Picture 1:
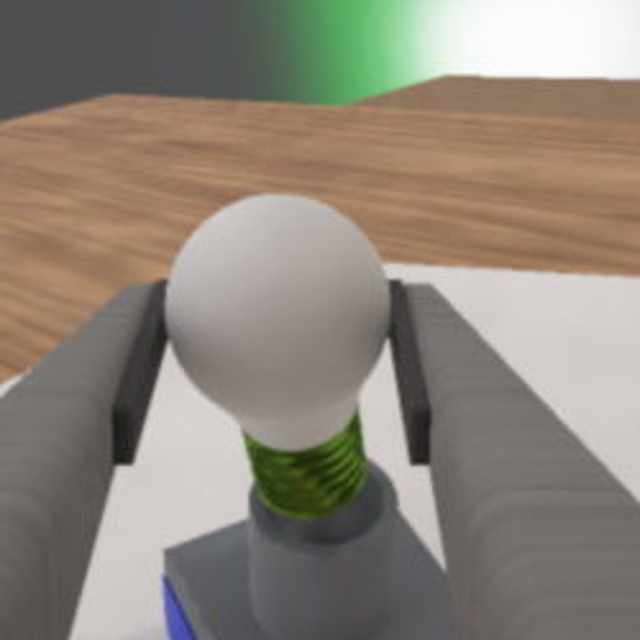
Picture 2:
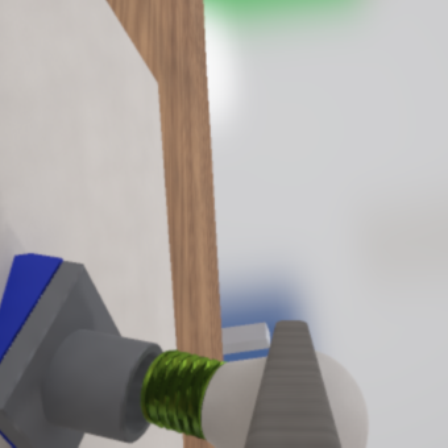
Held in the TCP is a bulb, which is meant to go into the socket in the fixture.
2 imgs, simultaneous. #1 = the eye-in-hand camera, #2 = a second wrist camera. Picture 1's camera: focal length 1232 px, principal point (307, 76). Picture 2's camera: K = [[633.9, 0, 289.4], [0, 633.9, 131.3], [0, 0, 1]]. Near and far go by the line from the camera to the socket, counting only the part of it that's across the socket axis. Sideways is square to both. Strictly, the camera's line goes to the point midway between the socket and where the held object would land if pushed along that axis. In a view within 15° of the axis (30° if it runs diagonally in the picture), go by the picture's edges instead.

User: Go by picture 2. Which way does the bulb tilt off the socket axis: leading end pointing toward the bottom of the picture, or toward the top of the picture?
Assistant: Up

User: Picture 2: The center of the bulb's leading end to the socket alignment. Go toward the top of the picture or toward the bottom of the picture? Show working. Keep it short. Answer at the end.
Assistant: Leading end at (162, 386), socket at (145, 392)
Gap along the axis ≈ 3.9 mm
Pushed straight in, it lands at (146, 382)
Its miss has a component of 9.5 px toward the top of the picture
Scale that way ≈ 4.69 px/mm
Offset = 9.5 / 4.69 = 2.0 mm
So: Down

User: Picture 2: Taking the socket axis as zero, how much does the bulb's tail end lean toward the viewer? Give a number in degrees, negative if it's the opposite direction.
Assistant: 13
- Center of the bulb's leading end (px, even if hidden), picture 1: (311, 472)
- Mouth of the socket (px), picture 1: (323, 497)
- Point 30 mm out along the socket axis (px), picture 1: (324, 331)
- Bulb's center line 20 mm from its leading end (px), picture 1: (293, 384)
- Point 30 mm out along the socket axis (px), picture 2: (268, 418)
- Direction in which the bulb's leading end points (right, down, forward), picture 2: [-0.89, -0.02, 0.46]
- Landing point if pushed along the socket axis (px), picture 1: (311, 492)
